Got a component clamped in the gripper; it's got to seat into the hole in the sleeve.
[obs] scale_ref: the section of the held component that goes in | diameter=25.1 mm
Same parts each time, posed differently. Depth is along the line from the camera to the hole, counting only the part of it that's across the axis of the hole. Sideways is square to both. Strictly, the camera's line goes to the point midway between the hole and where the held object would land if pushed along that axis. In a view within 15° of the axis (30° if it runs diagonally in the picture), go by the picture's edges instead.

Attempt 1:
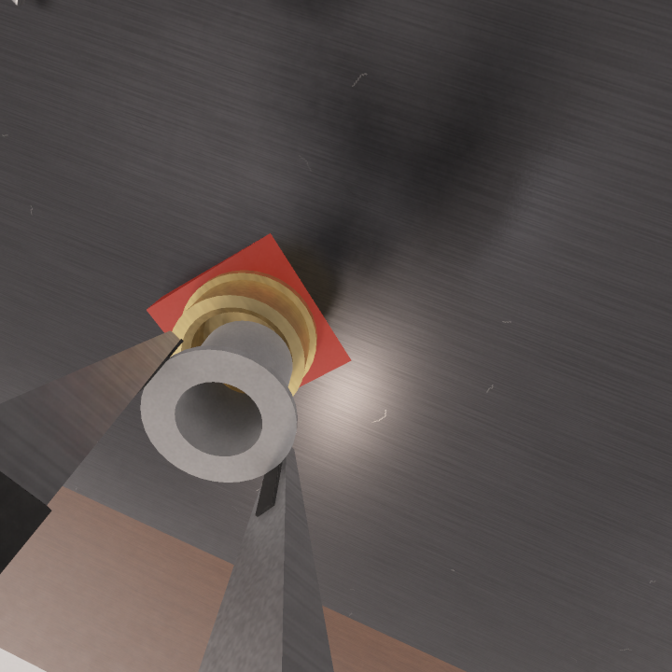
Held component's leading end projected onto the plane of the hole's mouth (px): (246, 363)
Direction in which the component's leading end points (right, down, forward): [0.04, -0.39, 0.92]

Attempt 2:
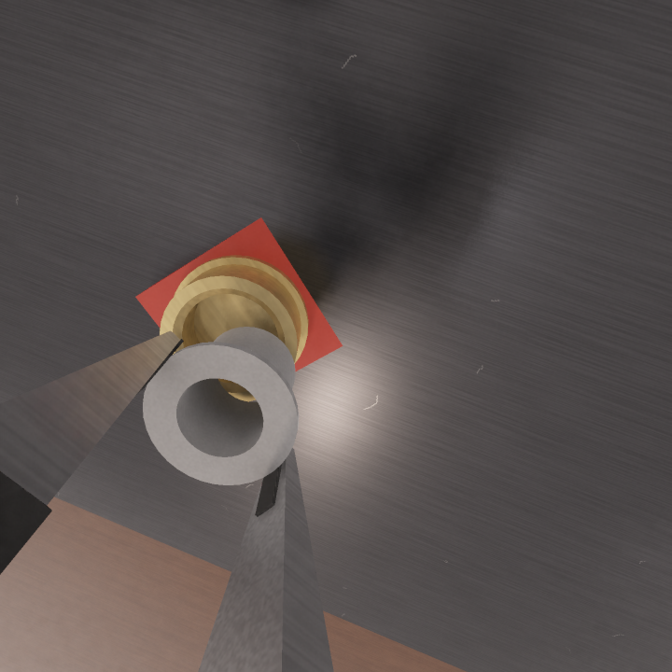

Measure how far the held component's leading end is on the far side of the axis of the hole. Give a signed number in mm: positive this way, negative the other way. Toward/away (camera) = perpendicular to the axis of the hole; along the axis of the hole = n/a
4.0
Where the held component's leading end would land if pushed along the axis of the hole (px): (251, 368)
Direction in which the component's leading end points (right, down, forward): [0.06, -0.31, 0.95]

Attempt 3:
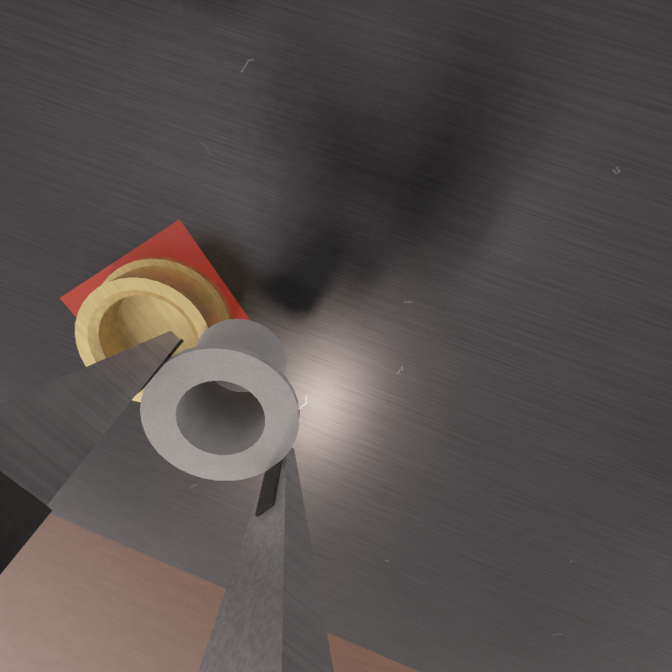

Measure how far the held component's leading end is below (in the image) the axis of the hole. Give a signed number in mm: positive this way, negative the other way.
4.2
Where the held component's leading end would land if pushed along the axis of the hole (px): (242, 358)
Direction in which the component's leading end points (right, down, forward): [-0.04, -0.40, 0.91]
